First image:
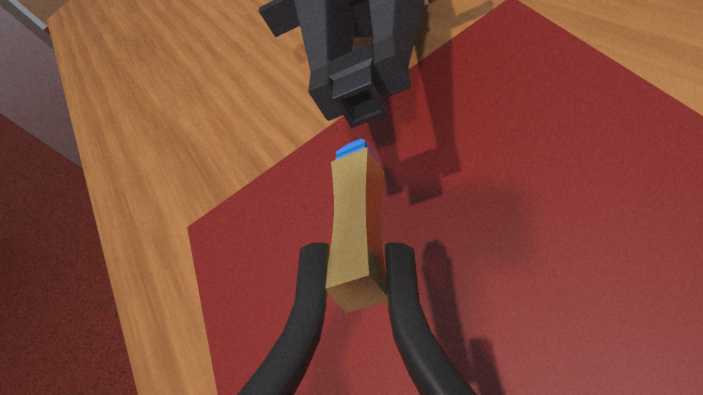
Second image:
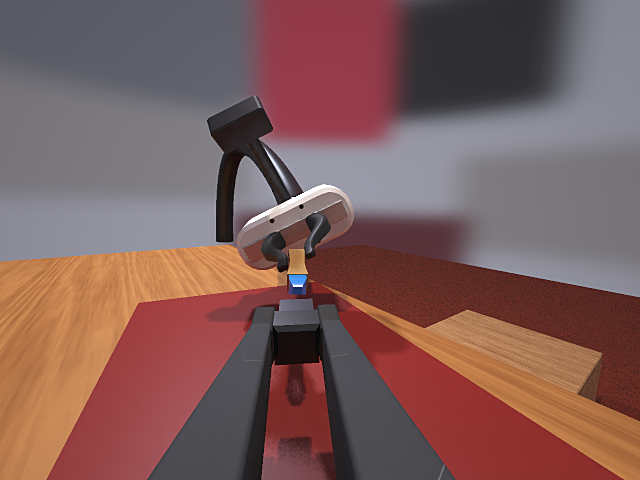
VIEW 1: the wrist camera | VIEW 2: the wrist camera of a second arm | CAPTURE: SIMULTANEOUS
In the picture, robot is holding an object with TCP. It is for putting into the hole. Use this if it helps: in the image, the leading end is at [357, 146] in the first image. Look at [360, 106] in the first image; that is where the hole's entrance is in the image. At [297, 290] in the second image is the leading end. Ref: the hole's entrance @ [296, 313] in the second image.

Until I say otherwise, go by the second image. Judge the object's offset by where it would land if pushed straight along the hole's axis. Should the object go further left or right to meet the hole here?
left
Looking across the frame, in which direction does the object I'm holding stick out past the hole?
To the right.
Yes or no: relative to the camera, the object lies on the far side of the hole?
No
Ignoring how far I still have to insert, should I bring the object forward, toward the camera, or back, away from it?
I should bring it back.
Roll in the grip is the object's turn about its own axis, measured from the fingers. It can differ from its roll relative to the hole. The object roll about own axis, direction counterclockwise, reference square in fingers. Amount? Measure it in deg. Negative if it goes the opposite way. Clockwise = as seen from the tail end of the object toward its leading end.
27.7
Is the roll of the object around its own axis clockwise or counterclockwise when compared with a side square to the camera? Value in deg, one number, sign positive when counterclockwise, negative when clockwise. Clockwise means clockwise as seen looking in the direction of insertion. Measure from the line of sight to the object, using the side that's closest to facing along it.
2.5
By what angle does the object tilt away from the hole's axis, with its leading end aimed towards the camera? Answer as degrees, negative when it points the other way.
-0.7
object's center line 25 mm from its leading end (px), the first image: [357, 199]
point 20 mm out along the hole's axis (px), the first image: [361, 141]
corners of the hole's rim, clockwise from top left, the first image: [340, 100], [368, 89], [380, 112], [354, 122]
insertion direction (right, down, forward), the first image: [0.00, -0.71, 0.71]
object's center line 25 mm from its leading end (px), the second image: [297, 273]
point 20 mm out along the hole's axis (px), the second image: [296, 294]
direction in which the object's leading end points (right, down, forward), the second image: [0.10, 0.27, -0.96]
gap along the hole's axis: 22.8 mm
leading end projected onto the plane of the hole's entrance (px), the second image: [298, 311]
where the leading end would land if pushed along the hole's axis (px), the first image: [357, 106]
